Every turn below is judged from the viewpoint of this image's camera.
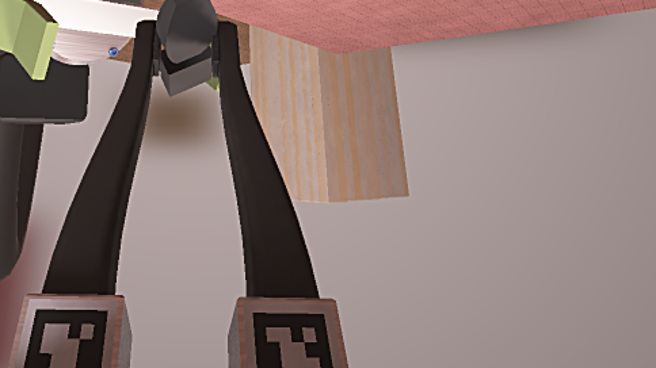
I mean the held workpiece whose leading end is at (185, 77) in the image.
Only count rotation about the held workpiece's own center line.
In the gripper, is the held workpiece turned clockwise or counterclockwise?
Counterclockwise
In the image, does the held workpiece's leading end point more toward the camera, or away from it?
Away
